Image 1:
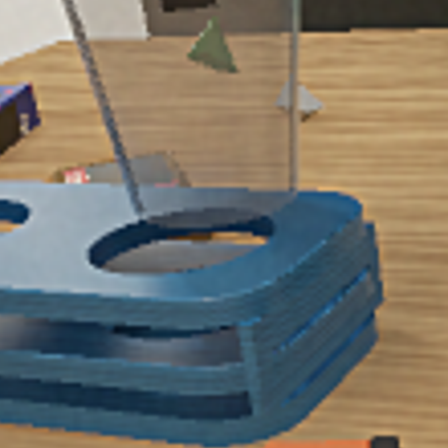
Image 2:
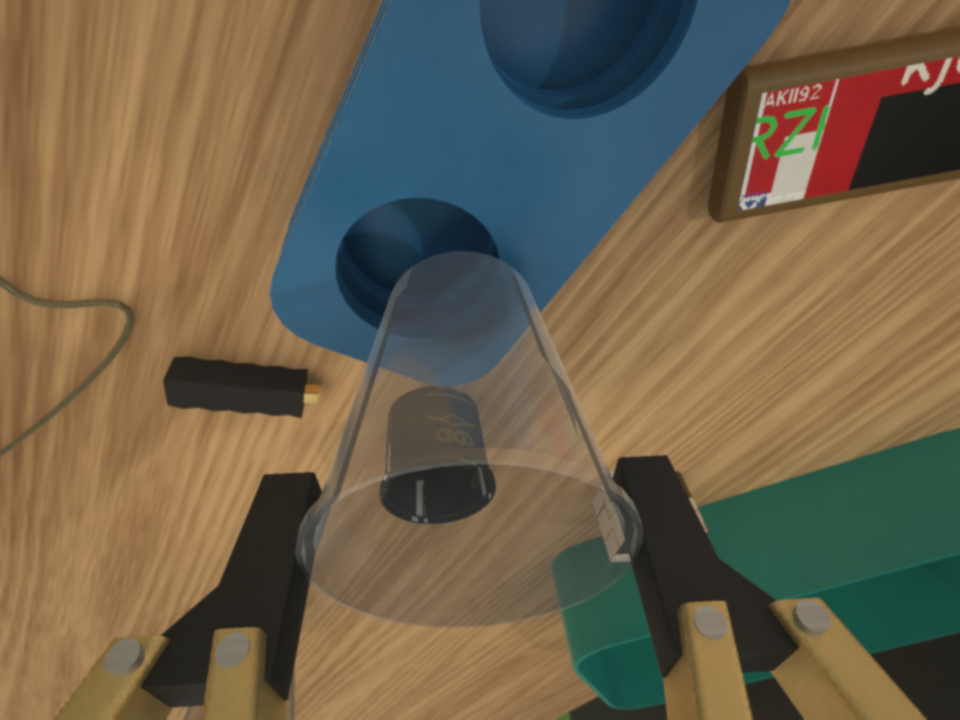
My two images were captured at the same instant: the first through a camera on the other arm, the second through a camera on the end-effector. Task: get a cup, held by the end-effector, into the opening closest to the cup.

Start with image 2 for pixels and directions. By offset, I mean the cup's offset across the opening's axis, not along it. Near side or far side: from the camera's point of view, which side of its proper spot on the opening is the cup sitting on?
Far side
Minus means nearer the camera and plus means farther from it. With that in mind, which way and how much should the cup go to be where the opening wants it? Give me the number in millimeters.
-10 mm
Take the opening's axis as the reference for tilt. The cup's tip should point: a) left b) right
a
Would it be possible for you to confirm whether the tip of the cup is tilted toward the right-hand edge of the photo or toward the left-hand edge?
It is tilted toward the right-hand edge.
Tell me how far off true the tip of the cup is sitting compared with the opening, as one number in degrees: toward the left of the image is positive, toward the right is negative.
-3.6°
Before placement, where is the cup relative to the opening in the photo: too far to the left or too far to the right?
It's too far to the right.
